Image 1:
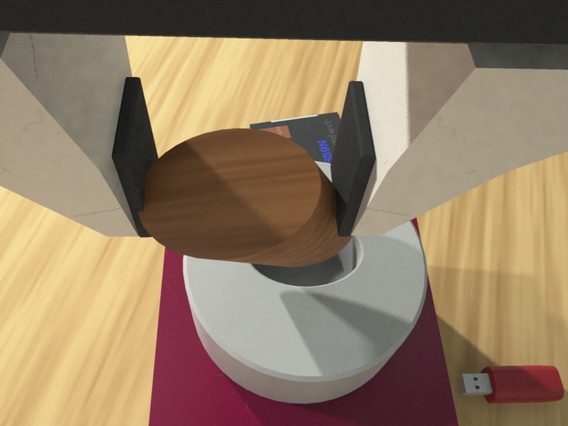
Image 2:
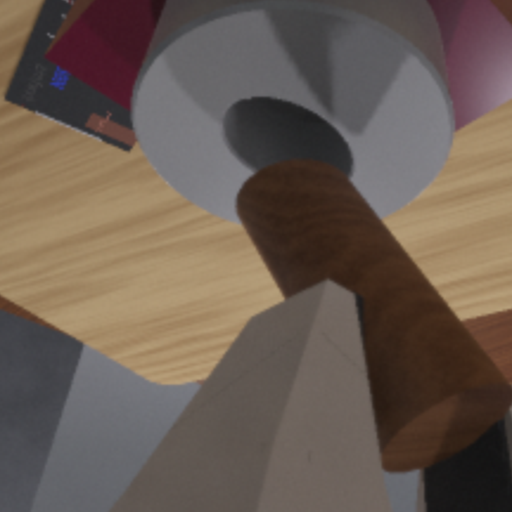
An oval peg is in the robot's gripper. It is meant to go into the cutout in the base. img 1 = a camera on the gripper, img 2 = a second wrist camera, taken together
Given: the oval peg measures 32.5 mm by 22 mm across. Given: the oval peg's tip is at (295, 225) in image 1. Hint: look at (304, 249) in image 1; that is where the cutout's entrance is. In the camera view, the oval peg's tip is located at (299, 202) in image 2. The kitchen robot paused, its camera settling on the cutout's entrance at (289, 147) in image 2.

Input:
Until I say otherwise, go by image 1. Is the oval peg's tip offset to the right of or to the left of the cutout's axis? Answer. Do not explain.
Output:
left
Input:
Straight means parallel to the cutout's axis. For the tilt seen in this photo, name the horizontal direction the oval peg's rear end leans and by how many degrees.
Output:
Left, 12°
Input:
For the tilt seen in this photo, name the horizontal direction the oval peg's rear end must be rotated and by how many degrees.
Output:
Right, 12°
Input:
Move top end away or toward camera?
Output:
away
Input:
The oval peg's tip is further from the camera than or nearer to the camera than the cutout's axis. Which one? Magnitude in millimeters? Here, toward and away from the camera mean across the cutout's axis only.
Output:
nearer, 1.1 mm
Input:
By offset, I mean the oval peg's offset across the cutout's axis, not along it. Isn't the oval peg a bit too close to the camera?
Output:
Yes
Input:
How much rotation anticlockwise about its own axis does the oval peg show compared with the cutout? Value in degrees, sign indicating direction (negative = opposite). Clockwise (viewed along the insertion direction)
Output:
0
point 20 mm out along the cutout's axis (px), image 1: (312, 213)
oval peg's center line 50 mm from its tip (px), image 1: (235, 197)
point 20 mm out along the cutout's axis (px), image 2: (282, 217)
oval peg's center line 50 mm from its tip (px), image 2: (433, 401)
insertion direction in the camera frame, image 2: [0.00, -0.73, 0.68]
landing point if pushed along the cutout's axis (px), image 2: (302, 155)
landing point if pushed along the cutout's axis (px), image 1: (291, 250)
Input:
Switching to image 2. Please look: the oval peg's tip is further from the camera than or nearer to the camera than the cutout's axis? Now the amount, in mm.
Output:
further, 2.2 mm
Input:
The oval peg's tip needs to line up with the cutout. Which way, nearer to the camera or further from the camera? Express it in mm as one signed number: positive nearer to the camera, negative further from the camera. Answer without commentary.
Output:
2.2
